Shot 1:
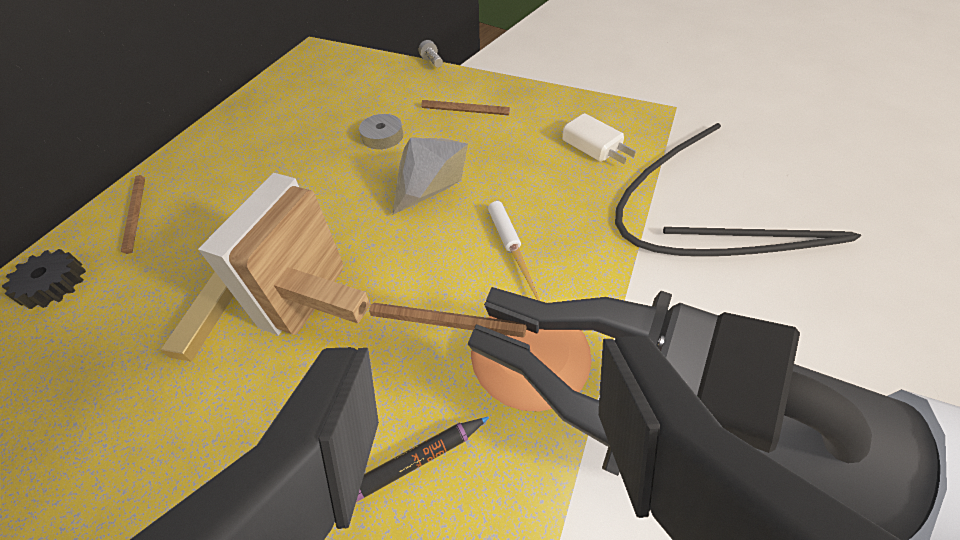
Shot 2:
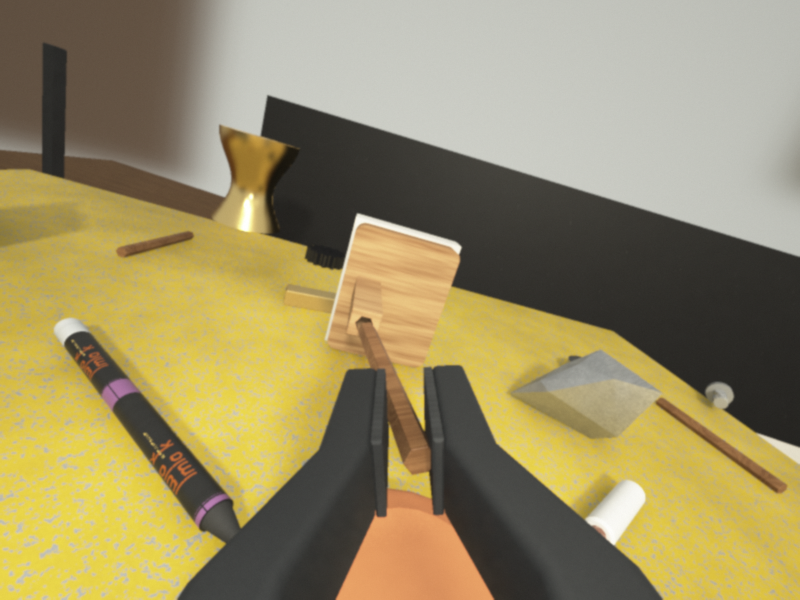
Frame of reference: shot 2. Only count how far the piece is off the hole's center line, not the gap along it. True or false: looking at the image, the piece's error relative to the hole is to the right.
True

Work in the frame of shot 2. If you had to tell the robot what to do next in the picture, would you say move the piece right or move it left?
I'd say move it left.

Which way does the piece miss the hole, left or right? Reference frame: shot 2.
right

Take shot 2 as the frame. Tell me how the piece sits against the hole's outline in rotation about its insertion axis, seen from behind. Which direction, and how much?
Counterclockwise, 19 degrees

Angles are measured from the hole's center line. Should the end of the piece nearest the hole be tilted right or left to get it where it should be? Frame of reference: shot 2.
right

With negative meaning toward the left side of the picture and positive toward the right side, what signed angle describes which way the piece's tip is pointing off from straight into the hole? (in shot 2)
-9°

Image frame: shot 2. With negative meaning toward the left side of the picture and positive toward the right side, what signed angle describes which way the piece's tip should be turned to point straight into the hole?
+9°

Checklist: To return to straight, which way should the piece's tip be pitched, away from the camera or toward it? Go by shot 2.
The tip should be pitched 4° toward the camera.

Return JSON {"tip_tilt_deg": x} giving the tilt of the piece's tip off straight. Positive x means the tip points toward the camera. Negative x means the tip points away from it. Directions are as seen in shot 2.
{"tip_tilt_deg": -4}

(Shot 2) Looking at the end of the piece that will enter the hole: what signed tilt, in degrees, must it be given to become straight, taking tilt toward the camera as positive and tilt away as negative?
4°
